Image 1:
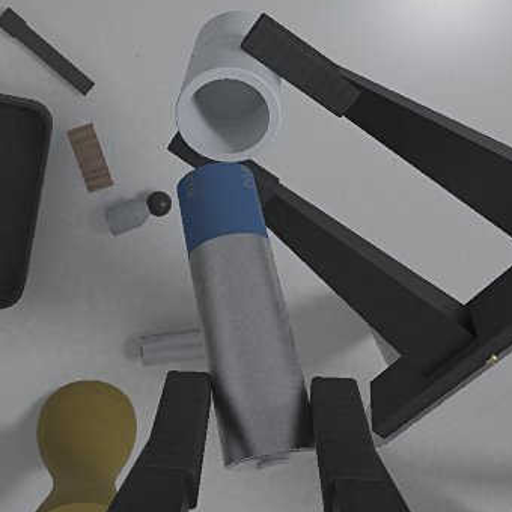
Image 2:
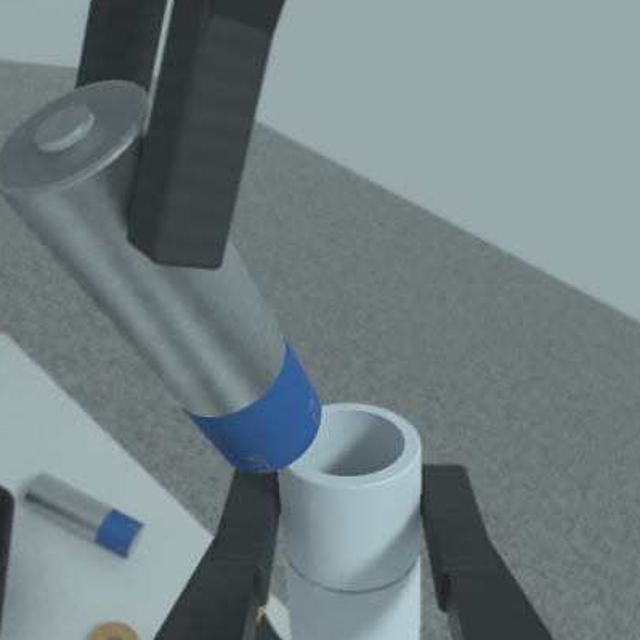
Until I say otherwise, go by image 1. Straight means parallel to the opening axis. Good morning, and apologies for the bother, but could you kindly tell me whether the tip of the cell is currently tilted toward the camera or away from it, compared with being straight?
Toward
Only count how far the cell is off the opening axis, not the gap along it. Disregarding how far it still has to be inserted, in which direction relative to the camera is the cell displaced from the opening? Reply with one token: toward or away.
away
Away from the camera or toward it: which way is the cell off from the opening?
away
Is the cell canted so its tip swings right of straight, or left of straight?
Left
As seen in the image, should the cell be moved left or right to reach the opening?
Right
